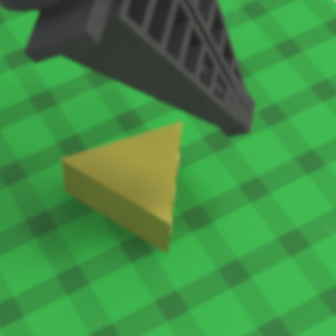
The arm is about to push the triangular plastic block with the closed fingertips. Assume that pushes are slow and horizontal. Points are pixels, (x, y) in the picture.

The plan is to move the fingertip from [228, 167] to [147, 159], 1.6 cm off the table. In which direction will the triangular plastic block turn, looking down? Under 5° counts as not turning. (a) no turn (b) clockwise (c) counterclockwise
c
